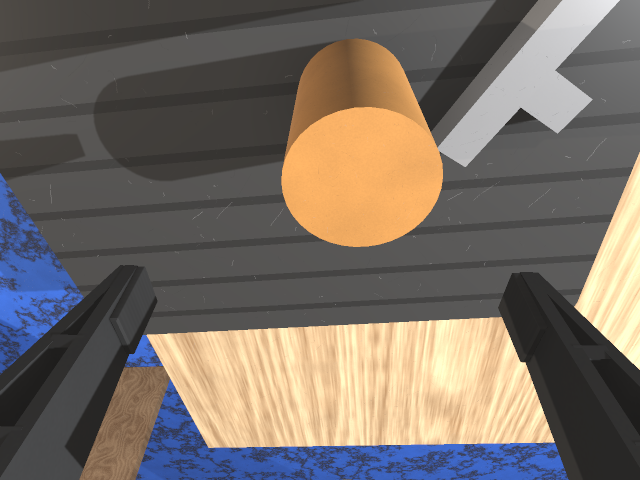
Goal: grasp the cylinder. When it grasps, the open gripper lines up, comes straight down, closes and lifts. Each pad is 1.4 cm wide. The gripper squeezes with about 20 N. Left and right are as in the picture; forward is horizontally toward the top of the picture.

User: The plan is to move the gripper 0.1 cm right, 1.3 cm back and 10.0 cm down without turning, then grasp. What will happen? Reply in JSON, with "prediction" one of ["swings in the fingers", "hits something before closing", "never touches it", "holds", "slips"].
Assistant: {"prediction": "holds"}

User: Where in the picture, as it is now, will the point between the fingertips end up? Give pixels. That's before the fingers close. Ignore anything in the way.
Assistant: [330, 160]

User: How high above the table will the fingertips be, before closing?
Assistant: 7.4 cm

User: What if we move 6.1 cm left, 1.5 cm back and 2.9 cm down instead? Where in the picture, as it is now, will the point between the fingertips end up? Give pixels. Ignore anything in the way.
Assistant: [160, 256]

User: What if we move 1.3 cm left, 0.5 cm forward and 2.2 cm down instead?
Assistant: [288, 225]

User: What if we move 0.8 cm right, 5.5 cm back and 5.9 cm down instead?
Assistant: [342, 280]

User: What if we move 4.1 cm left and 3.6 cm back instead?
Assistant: [205, 359]

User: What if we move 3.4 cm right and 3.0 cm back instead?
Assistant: [429, 352]

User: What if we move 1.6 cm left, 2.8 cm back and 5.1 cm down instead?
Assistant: [289, 247]

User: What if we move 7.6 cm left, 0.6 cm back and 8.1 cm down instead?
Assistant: [160, 165]

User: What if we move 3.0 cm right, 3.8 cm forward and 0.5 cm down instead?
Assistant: [457, 161]
